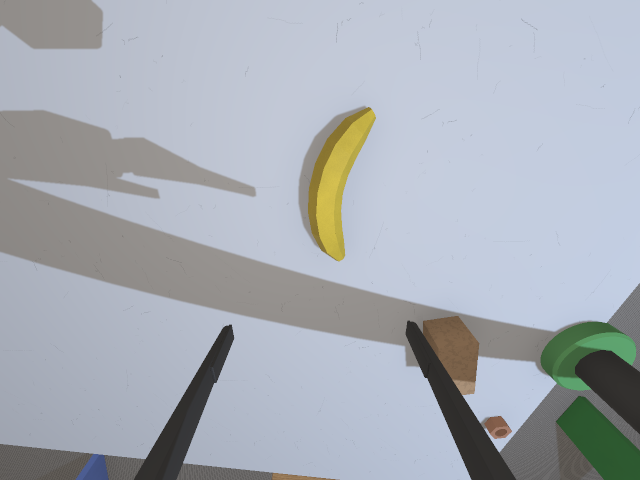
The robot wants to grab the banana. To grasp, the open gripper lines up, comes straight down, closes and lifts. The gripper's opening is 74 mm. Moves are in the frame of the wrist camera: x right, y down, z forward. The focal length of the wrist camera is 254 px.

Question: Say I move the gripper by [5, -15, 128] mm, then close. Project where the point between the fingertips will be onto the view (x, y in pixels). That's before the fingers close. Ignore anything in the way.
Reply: [325, 264]

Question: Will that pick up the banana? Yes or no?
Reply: No
